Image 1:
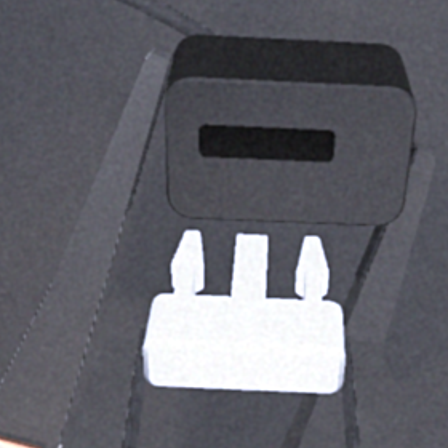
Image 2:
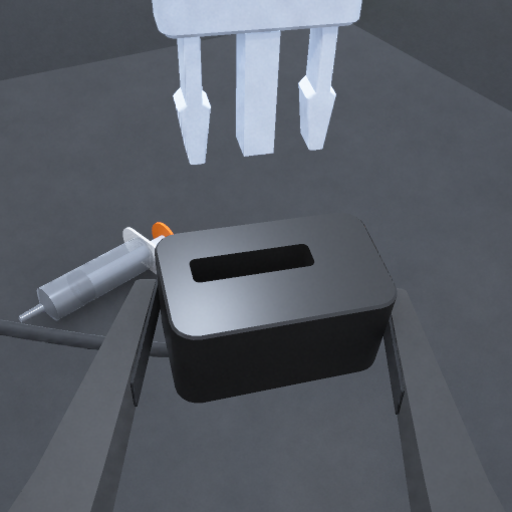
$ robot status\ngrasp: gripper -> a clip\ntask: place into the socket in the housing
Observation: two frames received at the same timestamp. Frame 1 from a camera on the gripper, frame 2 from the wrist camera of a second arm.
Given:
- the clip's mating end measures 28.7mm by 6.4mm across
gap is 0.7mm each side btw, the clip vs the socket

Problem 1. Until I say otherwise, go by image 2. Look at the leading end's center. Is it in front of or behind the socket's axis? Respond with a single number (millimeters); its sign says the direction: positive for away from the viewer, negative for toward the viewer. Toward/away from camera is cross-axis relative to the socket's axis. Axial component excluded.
-5.3
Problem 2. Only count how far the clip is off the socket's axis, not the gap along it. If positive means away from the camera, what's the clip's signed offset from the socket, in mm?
-5.3 mm
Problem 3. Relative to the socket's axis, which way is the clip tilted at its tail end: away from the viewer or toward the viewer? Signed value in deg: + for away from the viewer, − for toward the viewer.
0.3
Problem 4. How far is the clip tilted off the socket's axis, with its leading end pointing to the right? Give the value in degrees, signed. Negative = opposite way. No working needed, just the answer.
1.4
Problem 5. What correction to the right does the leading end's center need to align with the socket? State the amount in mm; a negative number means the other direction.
1.3
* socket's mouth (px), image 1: (266, 143)
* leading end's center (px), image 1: (252, 248)
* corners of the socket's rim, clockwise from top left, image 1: (198, 123), (336, 130), (333, 162), (198, 157)
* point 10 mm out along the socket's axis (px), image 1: (266, 163)
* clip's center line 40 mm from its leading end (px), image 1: (243, 369)
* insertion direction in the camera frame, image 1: [-0.03, -0.62, 0.78]
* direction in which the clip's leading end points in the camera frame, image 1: [-0.01, -0.61, 0.79]
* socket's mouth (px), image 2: (252, 262)
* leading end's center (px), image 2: (254, 146)
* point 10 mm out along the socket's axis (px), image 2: (254, 232)
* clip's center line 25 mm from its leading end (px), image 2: (258, 17)
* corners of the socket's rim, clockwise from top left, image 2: (188, 259), (306, 243), (316, 265), (194, 283)
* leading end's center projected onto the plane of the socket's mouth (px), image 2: (246, 278)
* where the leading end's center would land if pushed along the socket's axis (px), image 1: (254, 162)
